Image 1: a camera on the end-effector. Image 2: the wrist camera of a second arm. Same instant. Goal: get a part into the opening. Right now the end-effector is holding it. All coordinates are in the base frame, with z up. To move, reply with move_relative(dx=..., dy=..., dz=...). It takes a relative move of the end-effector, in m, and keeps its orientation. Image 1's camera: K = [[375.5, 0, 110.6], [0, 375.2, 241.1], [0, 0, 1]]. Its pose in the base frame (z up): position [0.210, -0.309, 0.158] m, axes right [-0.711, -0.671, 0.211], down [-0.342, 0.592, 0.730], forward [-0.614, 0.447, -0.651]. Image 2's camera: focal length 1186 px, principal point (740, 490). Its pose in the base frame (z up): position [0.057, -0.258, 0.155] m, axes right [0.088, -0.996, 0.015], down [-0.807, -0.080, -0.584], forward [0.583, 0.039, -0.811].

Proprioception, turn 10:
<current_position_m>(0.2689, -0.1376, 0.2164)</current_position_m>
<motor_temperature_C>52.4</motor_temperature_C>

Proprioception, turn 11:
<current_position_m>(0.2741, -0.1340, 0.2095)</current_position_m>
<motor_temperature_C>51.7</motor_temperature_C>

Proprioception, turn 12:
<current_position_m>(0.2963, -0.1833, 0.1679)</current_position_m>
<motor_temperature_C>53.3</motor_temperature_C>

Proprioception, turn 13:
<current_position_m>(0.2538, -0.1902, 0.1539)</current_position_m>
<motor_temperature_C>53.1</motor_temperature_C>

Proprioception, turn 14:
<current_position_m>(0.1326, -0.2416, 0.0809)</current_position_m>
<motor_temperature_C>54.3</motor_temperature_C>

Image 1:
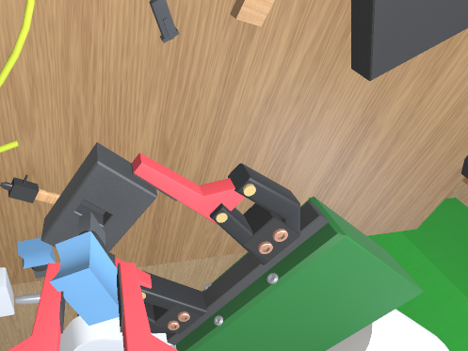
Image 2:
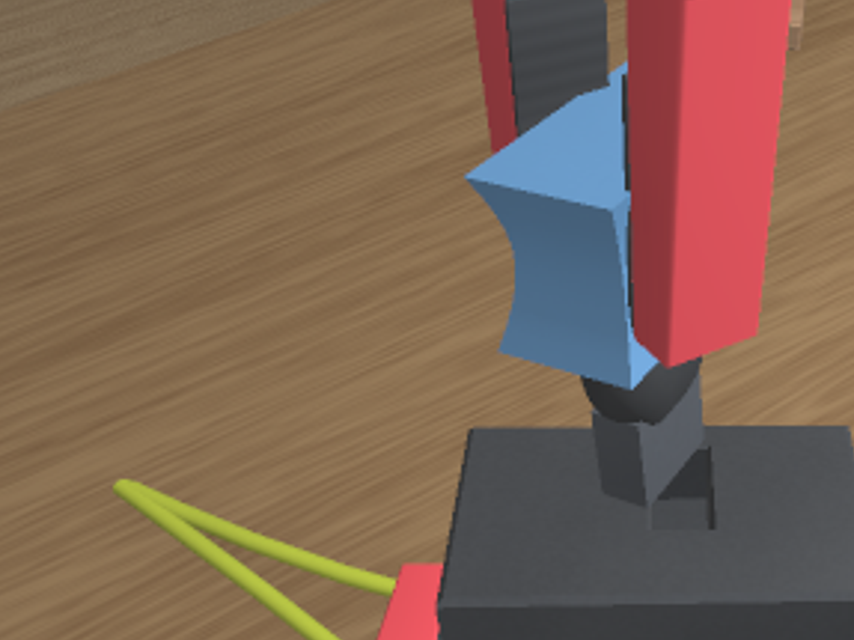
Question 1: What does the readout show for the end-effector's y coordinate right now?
-0.2416 m

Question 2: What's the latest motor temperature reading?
54.3 C
